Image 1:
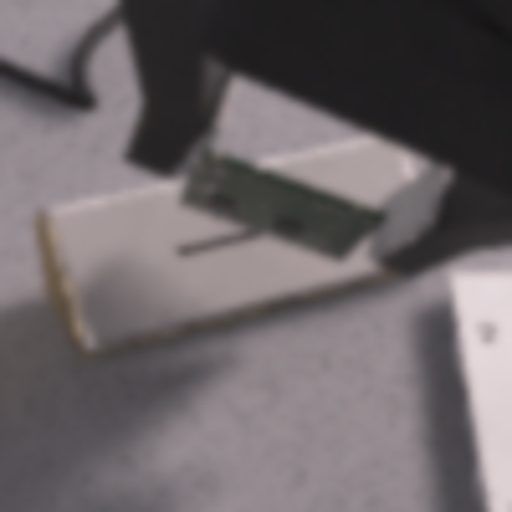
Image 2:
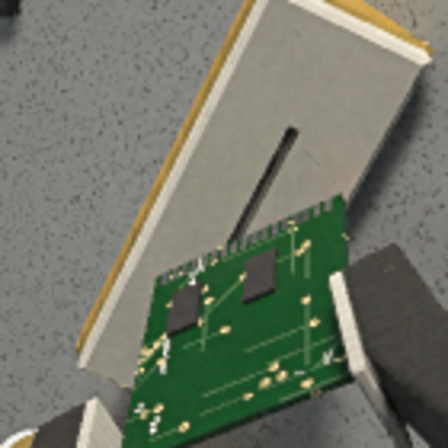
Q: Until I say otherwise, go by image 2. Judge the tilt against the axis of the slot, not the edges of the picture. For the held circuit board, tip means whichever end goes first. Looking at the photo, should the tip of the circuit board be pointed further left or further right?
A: It should be pointed further left.

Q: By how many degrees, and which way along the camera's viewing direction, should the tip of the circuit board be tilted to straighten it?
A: 8° away from the camera

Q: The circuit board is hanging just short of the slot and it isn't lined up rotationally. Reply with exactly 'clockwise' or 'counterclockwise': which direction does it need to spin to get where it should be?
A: counterclockwise

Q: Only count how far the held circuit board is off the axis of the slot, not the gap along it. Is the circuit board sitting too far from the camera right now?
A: Yes

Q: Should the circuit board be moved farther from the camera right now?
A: No

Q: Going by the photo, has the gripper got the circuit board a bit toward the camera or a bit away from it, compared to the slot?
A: A bit away from the camera, 1.5 mm.
